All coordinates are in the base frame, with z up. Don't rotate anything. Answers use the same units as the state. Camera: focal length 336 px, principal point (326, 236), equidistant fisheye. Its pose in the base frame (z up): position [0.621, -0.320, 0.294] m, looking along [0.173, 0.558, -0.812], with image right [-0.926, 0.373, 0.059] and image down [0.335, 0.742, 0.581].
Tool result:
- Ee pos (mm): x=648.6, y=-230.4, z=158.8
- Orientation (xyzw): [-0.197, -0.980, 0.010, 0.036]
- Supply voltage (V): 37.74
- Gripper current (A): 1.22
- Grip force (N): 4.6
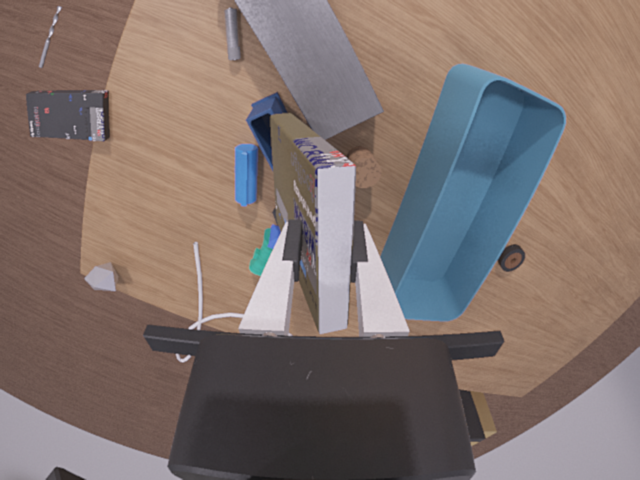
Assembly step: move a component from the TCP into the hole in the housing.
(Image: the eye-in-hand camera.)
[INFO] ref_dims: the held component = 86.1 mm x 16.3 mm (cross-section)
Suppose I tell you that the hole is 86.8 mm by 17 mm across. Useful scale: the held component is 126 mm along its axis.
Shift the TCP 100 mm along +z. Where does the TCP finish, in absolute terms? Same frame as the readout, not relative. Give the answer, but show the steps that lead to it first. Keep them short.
Now at x=648.6, y=-230.4, z=158.8
Move by x=0.0, y=0.0, z=100.0
x: 648.6 + 0.0 = 648.6
y: -230.4 + 0.0 = -230.4
z: 158.8 + 100.0 = 258.8
Answer: x=648.6, y=-230.4, z=258.8
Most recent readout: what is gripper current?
1.22 A
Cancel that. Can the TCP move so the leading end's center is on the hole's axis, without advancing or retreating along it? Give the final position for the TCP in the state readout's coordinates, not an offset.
x=648.8, y=-230.4, z=158.8
